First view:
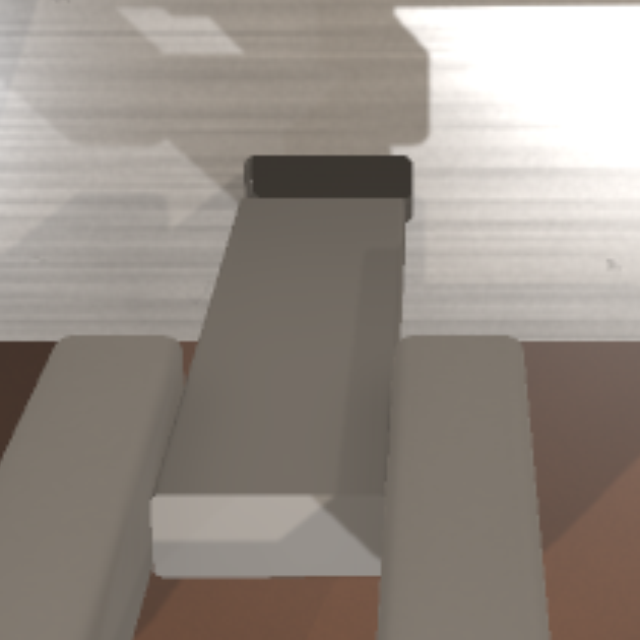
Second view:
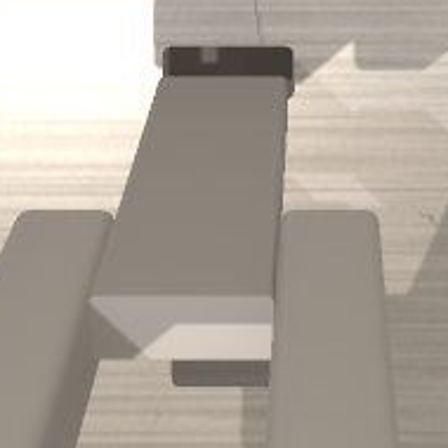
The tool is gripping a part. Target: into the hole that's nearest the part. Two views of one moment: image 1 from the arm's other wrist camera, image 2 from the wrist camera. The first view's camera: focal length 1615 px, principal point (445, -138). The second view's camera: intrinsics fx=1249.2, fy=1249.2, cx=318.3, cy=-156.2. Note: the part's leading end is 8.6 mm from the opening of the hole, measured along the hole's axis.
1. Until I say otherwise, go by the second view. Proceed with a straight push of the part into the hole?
Yes. It's lined up and straight, so guide it straight in.
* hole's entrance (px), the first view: (329, 189)
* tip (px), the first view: (322, 227)
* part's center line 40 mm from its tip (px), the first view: (280, 476)
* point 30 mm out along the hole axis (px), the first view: (302, 341)
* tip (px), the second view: (223, 100)
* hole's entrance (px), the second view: (228, 73)
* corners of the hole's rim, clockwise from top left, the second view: (162, 46), (293, 46), (294, 99), (163, 99)
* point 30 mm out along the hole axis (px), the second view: (208, 185)
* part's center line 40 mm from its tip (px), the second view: (190, 284)
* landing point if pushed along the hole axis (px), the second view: (228, 72)
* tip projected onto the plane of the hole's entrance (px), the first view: (329, 190)
